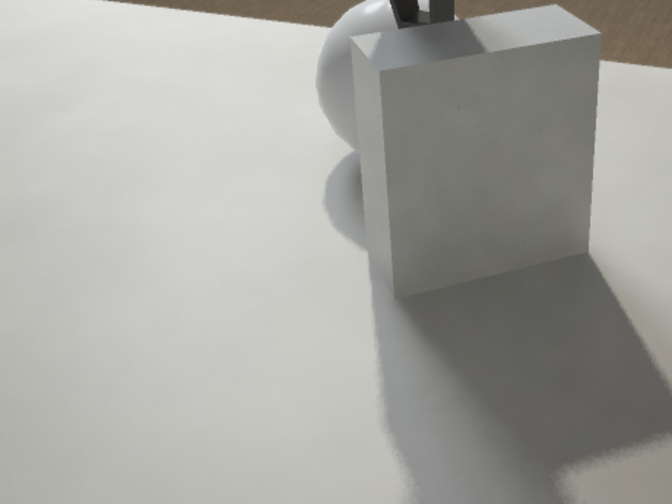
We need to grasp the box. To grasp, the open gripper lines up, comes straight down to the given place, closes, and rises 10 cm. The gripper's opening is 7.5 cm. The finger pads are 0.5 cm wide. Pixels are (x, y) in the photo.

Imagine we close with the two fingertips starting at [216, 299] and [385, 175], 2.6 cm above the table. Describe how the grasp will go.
A finger hits the box on the way in.
